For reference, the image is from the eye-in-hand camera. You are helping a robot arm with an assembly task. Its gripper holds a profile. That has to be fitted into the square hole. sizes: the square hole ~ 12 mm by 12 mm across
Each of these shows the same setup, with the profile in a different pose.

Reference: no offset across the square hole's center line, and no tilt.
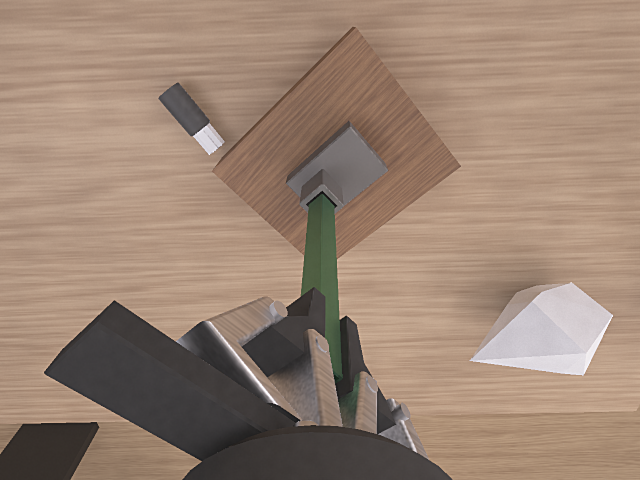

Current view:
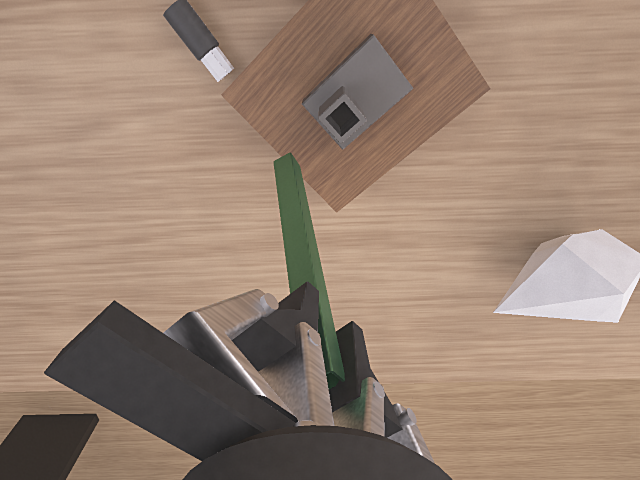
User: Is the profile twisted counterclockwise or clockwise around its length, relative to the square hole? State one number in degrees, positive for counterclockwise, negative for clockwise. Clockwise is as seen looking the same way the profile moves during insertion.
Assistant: -14.2
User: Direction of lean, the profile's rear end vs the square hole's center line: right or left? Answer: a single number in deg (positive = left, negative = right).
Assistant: -10.8
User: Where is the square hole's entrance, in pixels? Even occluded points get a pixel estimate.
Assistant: (342,119)
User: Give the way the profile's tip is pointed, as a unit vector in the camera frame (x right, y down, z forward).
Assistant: [-0.16, -0.69, 0.71]

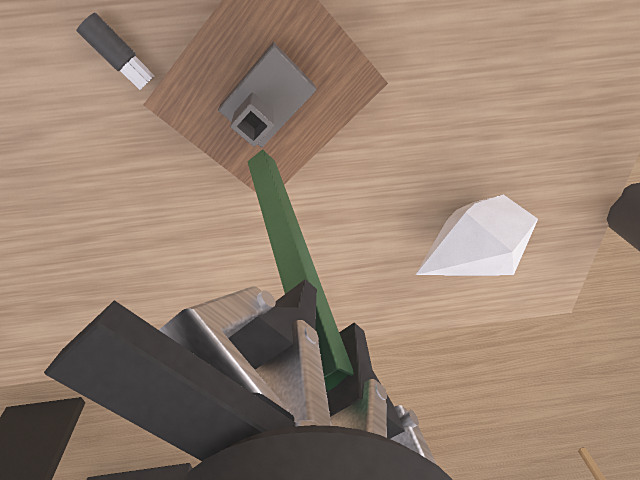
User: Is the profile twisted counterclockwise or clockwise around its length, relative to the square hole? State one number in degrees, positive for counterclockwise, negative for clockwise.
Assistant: -8.2
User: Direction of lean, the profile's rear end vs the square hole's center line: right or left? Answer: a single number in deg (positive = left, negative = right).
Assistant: -12.9
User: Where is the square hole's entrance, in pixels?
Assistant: (252,126)
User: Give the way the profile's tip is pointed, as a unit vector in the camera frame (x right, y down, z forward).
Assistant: [-0.29, -0.69, 0.67]

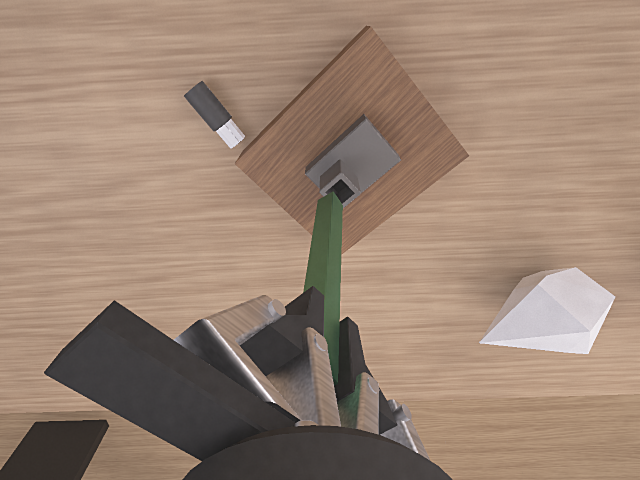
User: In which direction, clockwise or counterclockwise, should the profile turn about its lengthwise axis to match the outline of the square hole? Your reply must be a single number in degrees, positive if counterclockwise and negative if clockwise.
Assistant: 10.0
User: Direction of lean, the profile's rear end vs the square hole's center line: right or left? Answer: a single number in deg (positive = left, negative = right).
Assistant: 3.0
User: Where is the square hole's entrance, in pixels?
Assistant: (340,192)
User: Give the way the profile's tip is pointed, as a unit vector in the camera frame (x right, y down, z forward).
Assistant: [0.05, -0.51, 0.86]
